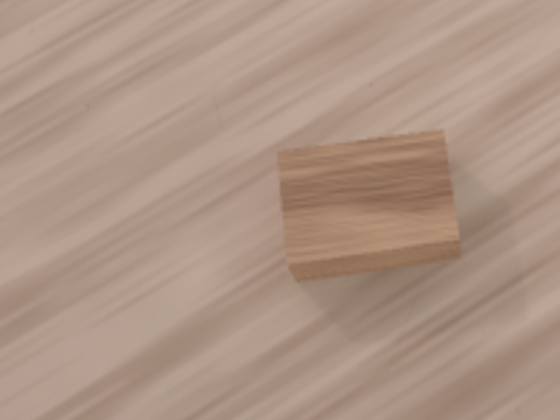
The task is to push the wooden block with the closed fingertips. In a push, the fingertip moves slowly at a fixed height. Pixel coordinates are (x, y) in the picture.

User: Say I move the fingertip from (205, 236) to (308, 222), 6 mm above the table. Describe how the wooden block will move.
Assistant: It slides along with almost no turn.

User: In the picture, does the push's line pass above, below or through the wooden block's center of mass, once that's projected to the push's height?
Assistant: Through it

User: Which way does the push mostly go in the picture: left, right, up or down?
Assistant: right
